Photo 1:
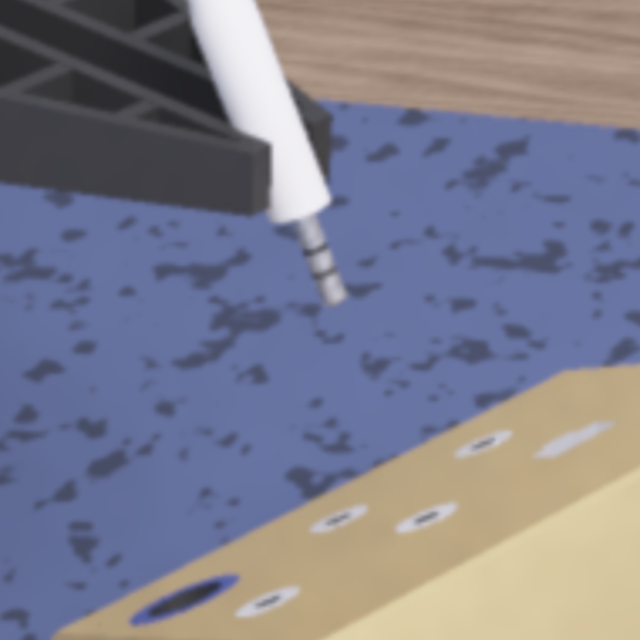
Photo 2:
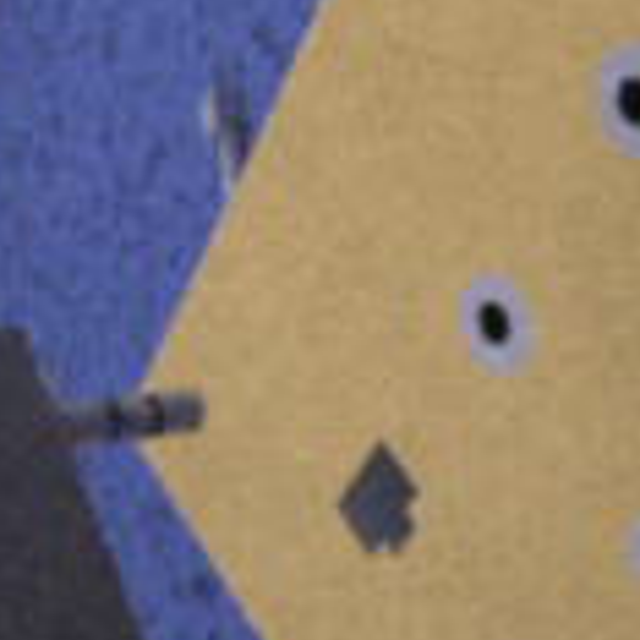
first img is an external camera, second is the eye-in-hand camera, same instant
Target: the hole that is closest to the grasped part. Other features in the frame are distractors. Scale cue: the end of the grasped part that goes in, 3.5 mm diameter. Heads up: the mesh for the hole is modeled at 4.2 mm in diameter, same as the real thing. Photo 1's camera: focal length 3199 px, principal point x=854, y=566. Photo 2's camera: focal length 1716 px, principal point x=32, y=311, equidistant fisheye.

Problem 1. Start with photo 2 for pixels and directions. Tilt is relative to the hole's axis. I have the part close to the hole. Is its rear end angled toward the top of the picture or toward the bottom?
Top
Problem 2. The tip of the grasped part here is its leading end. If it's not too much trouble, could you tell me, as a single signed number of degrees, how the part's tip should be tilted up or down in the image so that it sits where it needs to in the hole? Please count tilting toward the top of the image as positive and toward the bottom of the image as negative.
+8°
